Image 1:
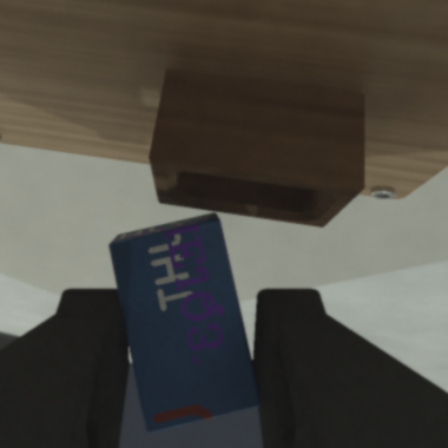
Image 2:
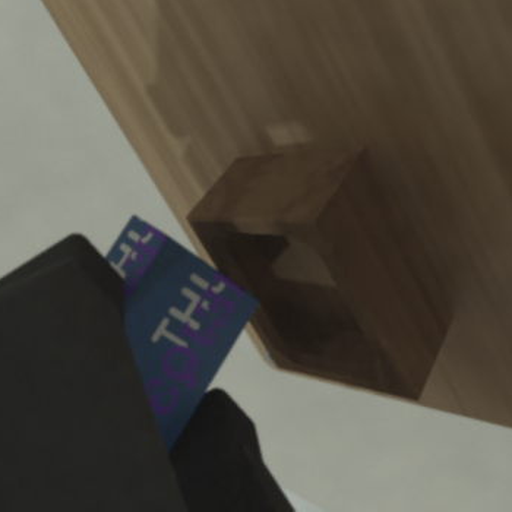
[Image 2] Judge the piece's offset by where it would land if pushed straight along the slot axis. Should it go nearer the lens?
No

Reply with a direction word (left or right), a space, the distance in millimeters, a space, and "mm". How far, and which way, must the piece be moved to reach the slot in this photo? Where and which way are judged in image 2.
right 12.3 mm

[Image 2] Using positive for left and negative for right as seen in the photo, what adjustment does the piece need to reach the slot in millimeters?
-12.3 mm

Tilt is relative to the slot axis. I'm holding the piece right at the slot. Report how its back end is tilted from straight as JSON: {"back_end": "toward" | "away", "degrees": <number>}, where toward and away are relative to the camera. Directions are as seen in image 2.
{"back_end": "away", "degrees": 29}
